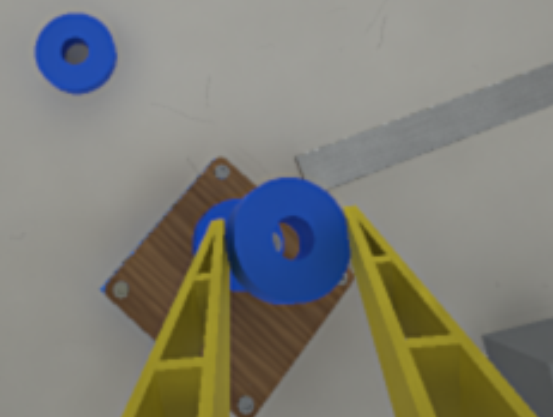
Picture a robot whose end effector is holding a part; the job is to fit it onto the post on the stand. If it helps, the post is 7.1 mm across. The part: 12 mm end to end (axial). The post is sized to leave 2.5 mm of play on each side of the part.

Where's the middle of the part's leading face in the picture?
(280, 243)

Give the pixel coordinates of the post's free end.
(270, 243)

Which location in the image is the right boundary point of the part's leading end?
(334, 243)

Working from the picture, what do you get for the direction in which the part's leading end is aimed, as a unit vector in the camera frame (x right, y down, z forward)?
[-0.21, 0.36, 0.91]

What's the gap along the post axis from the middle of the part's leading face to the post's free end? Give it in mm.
Can't tell exactly from nearly end-on: about 0 to 16 mm. A look from the side would help.

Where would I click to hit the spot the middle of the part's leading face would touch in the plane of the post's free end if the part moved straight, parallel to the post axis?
(276, 243)

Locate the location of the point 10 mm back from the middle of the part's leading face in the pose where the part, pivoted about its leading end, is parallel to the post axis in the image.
(288, 243)

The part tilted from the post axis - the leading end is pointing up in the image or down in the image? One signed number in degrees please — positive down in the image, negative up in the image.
6.6

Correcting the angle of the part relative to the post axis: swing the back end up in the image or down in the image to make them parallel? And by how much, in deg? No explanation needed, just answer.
6.6° down
